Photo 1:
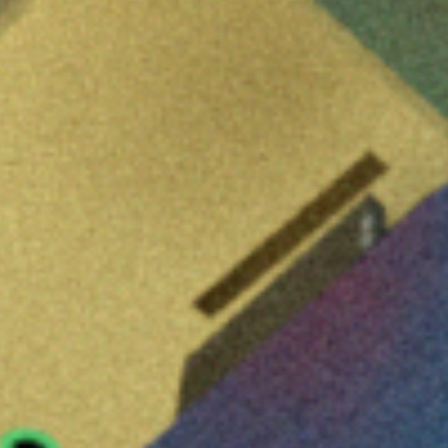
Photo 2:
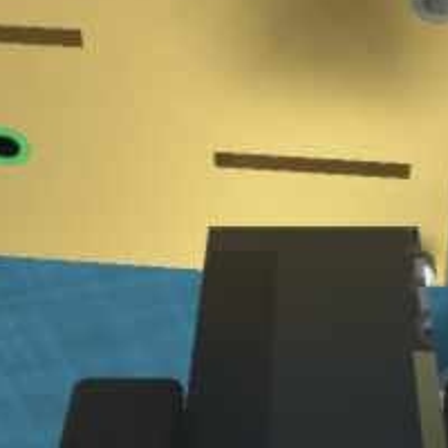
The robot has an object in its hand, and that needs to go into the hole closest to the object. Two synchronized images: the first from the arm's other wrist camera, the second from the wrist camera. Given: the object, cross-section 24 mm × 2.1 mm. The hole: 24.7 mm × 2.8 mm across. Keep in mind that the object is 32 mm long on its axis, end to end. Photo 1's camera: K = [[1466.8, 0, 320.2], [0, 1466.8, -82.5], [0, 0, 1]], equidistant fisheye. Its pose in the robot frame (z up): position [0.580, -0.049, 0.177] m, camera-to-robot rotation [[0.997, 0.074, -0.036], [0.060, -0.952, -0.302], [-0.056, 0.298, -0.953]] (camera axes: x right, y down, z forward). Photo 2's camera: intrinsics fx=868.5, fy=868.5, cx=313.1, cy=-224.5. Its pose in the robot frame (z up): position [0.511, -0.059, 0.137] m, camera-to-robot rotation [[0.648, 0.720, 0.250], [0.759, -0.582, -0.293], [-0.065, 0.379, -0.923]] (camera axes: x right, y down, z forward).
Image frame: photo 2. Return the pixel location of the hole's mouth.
(311, 165)
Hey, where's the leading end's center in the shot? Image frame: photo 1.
(282, 285)
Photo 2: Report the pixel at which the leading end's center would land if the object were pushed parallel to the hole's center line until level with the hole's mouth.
(318, 159)
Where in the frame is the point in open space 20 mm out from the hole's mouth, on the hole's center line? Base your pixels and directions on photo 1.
(281, 367)
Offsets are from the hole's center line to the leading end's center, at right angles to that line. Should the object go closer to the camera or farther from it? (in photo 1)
Farther
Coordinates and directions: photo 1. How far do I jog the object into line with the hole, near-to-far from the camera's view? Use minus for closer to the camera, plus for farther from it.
+1 mm
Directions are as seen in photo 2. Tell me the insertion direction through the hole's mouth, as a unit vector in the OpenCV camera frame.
[0.07, -0.45, 0.89]
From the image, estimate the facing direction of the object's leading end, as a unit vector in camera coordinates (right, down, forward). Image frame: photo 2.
[0.00, -0.39, 0.92]
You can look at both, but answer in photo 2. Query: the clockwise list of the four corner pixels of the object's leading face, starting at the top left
(208, 225), (418, 225), (417, 238), (209, 238)
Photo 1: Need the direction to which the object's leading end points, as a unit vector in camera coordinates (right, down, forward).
[0.00, -0.26, 0.97]
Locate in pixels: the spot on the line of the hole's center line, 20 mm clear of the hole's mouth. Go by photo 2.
(298, 326)
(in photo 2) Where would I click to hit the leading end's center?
(313, 231)
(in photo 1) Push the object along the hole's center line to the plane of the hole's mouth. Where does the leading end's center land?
(284, 226)
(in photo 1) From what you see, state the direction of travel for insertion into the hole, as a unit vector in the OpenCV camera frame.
[0.00, -0.35, 0.94]
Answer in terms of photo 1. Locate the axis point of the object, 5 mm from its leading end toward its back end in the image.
(280, 313)
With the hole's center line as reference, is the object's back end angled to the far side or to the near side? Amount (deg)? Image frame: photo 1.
5 degrees to the near side
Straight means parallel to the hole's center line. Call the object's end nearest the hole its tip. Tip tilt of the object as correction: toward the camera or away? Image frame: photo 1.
As correction, the tip should be tilted 5° toward the camera.
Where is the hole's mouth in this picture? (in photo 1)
(287, 238)
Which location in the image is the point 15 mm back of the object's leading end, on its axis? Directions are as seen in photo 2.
(313, 364)
